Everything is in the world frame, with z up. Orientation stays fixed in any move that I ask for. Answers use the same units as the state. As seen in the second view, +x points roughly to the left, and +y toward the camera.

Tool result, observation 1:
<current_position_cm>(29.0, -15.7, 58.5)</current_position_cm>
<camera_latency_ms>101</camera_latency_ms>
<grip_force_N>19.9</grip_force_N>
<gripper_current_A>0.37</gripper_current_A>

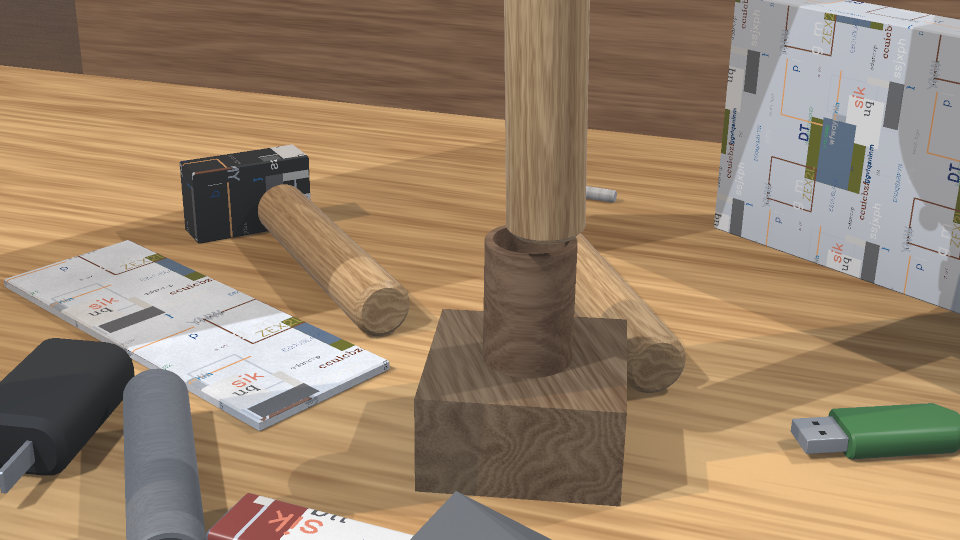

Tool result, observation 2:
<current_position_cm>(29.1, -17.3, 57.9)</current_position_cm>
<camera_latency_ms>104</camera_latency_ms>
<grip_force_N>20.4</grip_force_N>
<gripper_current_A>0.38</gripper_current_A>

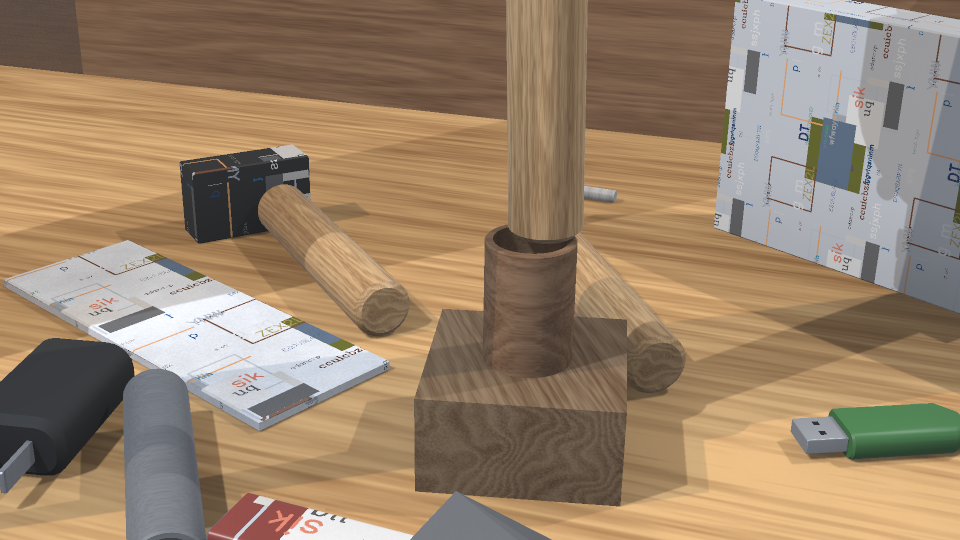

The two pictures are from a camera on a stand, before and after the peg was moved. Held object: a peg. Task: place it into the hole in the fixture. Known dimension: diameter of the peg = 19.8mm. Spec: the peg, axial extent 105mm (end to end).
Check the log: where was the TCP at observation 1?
(29.0, -15.7, 58.5)
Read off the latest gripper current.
0.38 A
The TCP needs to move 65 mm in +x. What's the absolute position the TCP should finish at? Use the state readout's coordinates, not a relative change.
(35.6, -17.3, 57.9)
